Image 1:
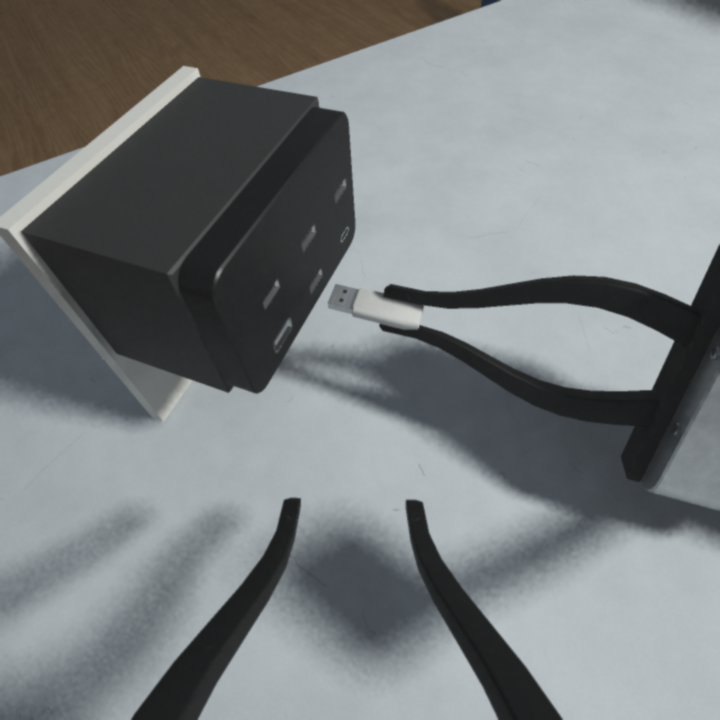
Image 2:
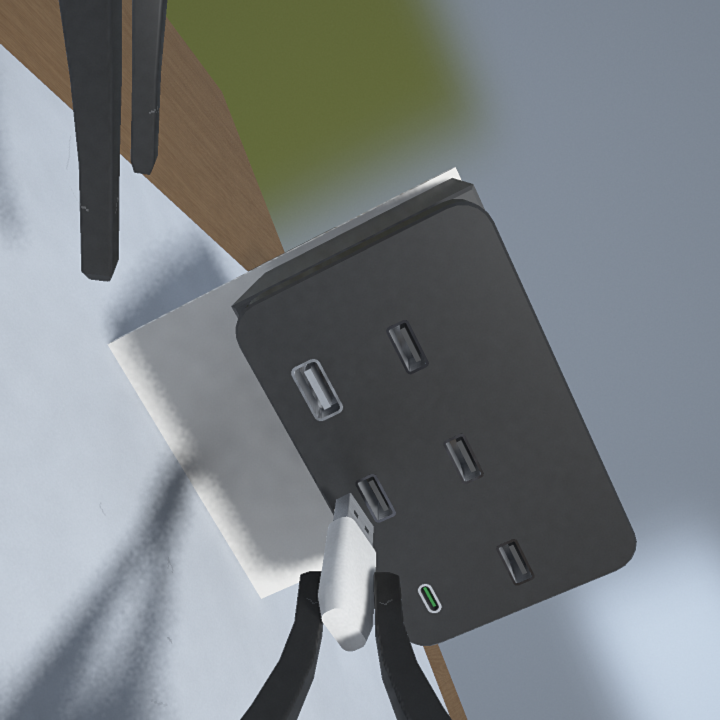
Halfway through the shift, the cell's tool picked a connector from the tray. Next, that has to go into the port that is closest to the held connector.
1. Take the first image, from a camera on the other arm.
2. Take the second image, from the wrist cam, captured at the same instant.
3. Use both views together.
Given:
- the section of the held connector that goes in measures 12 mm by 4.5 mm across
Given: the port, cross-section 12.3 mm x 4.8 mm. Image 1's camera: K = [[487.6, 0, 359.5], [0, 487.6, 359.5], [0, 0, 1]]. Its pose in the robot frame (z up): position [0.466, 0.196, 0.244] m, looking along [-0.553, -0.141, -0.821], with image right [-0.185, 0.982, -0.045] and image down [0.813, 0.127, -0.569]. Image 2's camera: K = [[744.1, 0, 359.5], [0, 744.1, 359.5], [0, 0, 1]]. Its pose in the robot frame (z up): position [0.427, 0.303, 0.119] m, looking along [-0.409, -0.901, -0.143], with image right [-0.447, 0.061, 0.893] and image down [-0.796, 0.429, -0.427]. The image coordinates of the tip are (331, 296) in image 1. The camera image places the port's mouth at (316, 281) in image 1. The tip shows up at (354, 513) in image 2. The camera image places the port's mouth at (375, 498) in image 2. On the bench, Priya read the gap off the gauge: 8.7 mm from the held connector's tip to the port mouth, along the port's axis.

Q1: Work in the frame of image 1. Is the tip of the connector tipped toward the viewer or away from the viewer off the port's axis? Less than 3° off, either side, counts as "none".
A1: Toward

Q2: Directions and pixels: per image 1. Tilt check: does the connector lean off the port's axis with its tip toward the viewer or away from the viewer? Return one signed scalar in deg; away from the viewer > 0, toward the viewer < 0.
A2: -6

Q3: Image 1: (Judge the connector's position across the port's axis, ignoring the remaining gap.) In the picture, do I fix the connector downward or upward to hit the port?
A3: Fix it upward in the picture.

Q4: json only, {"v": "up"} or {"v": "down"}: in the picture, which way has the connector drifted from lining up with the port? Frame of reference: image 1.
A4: {"v": "down"}

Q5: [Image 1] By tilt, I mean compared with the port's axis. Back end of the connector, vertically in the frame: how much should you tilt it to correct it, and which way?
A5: 2°, down

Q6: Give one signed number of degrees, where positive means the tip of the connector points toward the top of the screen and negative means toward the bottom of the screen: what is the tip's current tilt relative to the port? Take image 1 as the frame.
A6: -2

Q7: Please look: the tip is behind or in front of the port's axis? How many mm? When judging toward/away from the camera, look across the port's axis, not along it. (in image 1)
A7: 2.2 mm behind

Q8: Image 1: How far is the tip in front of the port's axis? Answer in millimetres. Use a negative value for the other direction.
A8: -2.2

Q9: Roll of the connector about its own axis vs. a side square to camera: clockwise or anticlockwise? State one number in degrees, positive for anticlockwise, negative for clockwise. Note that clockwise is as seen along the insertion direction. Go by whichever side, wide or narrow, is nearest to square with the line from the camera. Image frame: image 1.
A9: -36

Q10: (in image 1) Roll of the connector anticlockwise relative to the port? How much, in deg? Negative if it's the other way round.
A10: 3

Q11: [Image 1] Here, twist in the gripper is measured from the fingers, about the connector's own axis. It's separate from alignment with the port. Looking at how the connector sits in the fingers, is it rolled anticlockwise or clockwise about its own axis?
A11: Anticlockwise
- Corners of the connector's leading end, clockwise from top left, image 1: (335, 283), (336, 289), (328, 308), (327, 302)
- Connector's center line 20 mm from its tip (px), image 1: (372, 305)
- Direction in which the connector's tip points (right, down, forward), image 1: [-0.96, -0.25, 0.15]
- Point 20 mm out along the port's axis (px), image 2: (374, 534)
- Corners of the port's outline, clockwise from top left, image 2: (357, 483), (373, 475), (393, 513), (377, 520)
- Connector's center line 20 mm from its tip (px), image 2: (350, 560)
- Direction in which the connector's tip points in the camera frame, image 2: [0.05, -0.37, 0.93]
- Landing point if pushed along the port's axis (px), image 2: (356, 498)
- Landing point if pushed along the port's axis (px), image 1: (315, 291)
